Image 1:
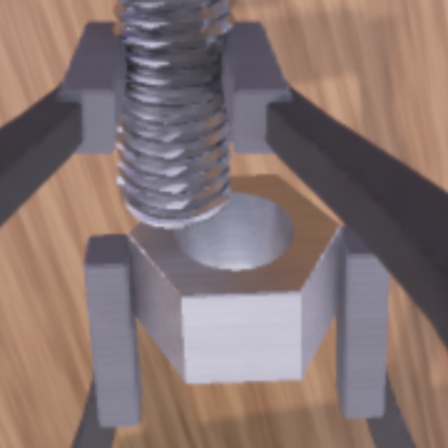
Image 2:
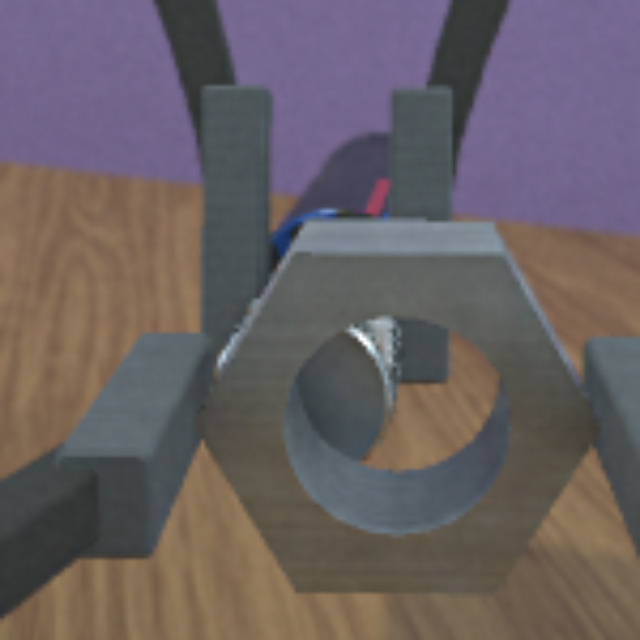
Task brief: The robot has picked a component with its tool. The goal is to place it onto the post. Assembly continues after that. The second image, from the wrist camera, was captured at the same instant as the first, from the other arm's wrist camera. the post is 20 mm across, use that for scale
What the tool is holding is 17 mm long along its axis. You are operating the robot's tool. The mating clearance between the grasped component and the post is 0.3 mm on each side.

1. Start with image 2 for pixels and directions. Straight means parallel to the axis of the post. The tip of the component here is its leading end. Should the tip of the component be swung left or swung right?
It should be swung right.
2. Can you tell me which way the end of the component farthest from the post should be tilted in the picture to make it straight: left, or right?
Left
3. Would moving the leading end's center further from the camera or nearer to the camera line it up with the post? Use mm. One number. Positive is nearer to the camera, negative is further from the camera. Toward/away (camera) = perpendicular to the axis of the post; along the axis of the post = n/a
-6.7
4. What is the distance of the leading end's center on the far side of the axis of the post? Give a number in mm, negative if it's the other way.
-6.7
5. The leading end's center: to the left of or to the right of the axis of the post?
right
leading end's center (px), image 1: (234, 228)
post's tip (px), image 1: (174, 195)
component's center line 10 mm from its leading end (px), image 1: (235, 276)
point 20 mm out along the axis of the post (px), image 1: (174, 289)
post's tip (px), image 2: (300, 399)
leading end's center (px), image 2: (397, 375)
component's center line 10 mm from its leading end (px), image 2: (397, 404)
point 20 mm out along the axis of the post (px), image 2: (275, 462)
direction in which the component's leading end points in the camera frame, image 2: [0.01, -0.20, 0.98]
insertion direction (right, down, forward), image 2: [0.06, -0.20, 0.98]
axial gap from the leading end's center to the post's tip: 3.9 mm
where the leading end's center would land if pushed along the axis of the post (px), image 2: (399, 364)
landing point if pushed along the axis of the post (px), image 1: (234, 209)
